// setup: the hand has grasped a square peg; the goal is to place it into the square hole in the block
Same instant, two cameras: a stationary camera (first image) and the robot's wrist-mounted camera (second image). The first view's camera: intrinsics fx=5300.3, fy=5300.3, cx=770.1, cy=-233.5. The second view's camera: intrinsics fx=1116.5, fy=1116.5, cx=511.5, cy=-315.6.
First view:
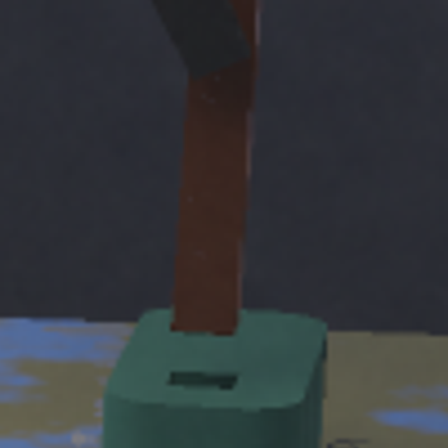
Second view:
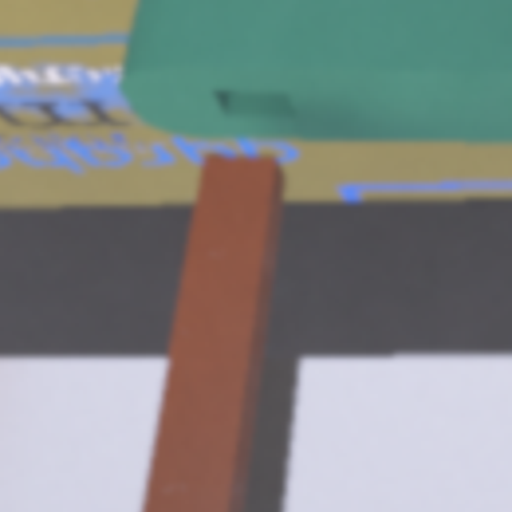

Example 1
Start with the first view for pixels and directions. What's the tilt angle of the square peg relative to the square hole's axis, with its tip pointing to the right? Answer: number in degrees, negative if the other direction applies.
-1
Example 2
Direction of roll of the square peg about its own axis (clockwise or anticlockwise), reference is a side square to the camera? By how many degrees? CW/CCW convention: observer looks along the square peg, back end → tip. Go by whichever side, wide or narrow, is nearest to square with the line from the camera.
Can't tell exactly from this view: somewhere between 10 degrees clockwise and 23 degrees anticlockwise. A closer look or another angle would help.
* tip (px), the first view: (205, 327)
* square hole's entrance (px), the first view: (202, 380)
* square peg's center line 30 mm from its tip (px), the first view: (221, 87)
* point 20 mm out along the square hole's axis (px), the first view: (211, 220)
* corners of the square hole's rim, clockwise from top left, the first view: (172, 370), (239, 375), (233, 389), (165, 385)
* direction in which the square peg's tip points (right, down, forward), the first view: [-0.08, 0.99, 0.10]
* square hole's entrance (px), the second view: (255, 104)
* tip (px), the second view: (246, 164)
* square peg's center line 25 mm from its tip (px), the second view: (204, 437)
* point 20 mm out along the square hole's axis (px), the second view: (226, 301)
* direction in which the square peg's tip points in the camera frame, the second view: [0.01, -0.78, 0.62]
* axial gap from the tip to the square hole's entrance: 0.007 m
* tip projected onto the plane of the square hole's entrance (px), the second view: (255, 104)
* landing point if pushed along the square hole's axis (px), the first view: (202, 380)
